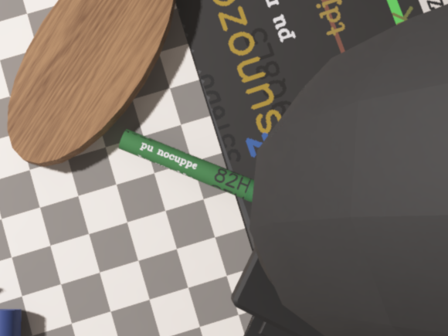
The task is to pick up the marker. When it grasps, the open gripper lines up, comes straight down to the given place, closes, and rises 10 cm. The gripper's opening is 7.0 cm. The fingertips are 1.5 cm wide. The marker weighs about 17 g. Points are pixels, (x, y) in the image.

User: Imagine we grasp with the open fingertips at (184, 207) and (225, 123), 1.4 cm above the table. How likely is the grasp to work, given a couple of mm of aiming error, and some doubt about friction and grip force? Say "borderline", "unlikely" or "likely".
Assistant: borderline
